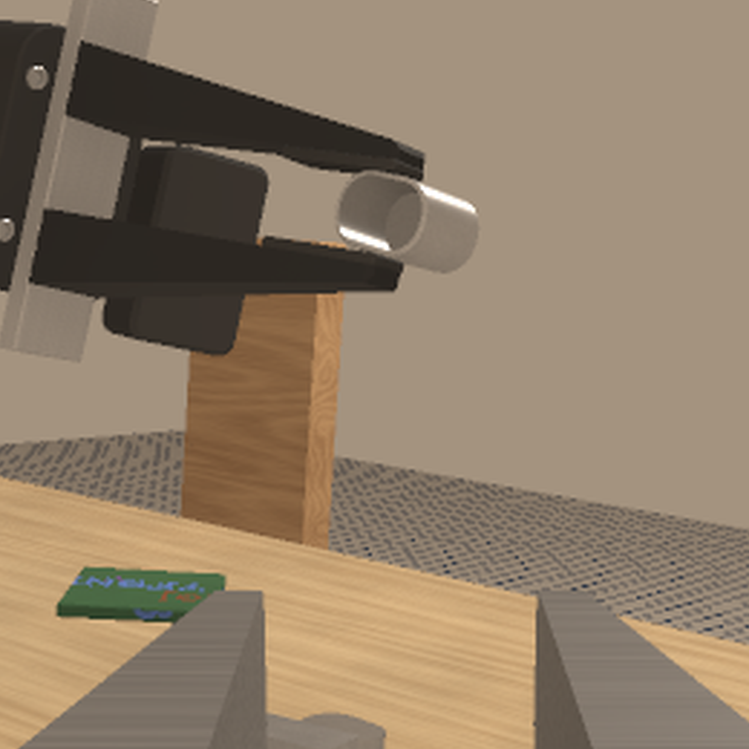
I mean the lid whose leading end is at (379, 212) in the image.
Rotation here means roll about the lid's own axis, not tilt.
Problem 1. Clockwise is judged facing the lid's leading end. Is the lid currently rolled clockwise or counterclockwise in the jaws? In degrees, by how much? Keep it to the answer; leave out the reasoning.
clockwise, 4°

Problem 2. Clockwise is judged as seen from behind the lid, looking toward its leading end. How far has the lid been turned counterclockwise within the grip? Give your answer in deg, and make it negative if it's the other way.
4
